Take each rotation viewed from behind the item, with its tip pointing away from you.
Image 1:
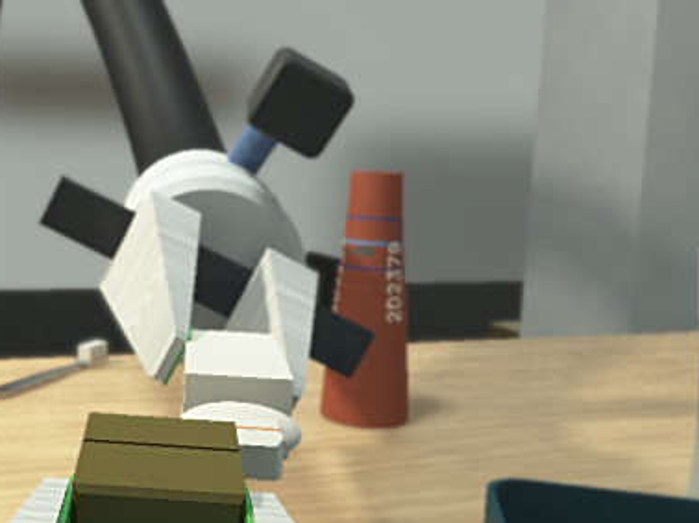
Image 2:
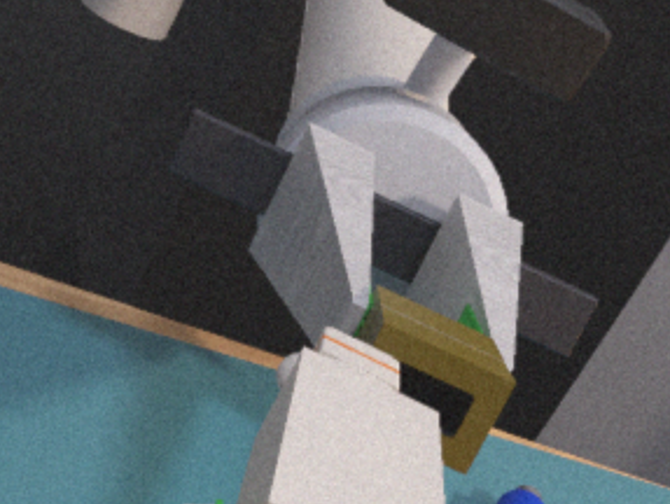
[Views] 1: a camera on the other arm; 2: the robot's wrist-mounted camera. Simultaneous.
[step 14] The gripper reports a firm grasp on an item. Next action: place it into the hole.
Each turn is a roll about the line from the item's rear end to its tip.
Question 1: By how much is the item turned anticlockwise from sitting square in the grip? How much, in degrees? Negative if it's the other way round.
-24
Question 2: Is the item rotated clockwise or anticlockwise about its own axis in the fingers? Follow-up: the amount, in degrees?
24° clockwise
